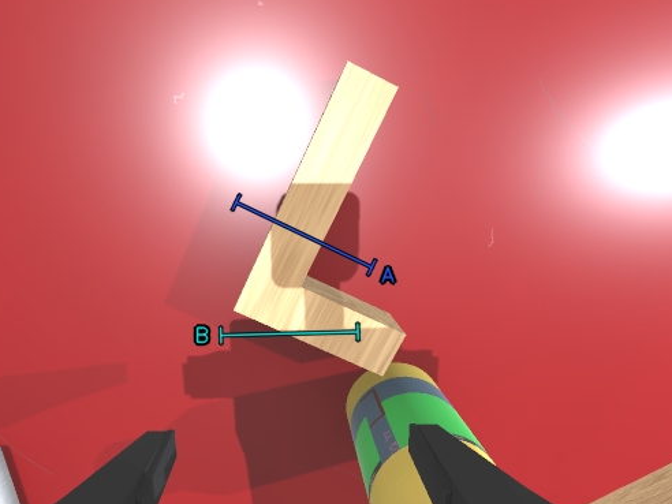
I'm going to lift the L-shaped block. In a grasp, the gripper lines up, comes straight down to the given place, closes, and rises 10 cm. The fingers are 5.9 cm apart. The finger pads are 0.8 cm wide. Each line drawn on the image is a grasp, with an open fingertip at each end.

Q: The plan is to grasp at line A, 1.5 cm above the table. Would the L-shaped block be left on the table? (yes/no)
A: no
